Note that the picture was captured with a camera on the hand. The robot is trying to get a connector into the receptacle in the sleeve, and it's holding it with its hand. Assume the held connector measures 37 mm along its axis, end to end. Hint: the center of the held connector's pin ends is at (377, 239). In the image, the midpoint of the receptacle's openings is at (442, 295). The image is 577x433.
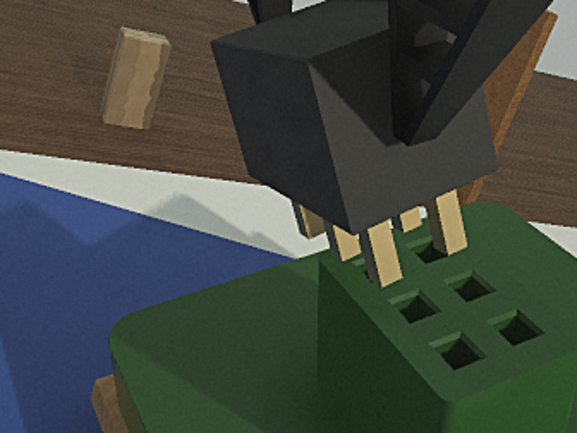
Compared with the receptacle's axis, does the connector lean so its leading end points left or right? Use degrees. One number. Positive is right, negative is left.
16
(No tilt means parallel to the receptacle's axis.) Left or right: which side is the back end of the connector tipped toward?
Left
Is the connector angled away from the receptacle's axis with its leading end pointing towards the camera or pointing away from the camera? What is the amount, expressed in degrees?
9° towards
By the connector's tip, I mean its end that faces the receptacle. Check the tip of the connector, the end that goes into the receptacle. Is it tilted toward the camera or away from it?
Toward the camera
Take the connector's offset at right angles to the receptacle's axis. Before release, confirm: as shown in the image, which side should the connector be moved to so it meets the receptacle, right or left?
Right
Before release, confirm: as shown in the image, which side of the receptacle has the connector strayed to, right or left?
Left
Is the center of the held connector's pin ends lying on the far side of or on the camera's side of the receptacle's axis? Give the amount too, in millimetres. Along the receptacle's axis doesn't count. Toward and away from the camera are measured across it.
6.2 mm to the camera's side
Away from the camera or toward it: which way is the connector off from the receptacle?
toward
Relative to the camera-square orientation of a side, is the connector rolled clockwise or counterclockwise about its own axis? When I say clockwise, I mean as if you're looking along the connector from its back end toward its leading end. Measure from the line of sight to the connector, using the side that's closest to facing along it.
Counterclockwise
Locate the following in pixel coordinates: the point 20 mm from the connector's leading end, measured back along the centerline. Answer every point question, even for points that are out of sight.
(349, 128)
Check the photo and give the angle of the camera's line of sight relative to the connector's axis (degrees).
64
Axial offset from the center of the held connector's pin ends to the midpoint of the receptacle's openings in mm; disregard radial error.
15.3 mm
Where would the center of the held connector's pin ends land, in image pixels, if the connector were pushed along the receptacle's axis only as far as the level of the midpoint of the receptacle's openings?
(372, 309)
